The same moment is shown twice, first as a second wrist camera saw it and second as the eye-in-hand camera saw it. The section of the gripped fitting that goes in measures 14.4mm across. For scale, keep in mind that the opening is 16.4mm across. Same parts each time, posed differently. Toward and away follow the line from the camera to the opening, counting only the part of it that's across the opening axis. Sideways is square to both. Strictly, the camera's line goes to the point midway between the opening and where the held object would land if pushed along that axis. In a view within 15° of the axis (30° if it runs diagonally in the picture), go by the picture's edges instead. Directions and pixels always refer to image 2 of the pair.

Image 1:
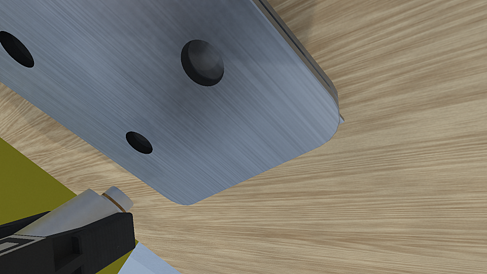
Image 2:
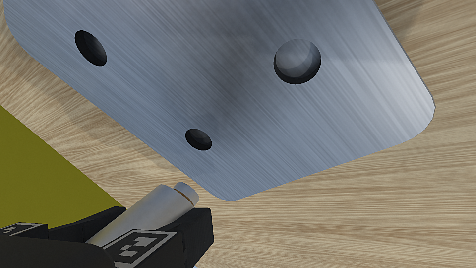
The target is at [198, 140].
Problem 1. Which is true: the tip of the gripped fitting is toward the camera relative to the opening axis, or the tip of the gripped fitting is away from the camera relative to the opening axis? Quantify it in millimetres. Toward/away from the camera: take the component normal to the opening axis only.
Away, 10 mm
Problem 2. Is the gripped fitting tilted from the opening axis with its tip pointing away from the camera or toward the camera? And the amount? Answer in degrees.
Toward, 9.2°
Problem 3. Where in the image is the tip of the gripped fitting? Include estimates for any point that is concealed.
[188, 191]
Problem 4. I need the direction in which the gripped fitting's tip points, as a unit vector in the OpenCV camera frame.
[0.50, -0.61, 0.62]

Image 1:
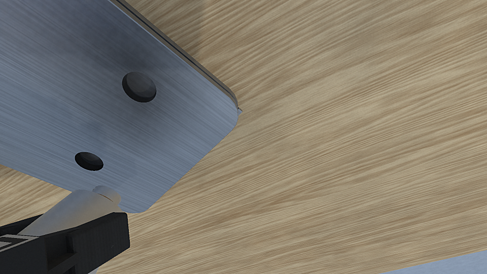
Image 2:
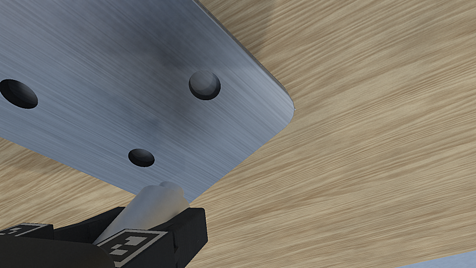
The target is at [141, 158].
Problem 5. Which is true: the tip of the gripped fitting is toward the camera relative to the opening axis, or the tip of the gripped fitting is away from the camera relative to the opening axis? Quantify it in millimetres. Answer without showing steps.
Toward, 14 mm
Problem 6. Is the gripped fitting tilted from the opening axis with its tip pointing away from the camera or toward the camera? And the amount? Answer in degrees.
Toward, 9.1°
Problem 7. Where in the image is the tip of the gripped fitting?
[171, 189]
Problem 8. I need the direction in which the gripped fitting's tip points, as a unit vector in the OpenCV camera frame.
[0.19, -0.62, 0.76]
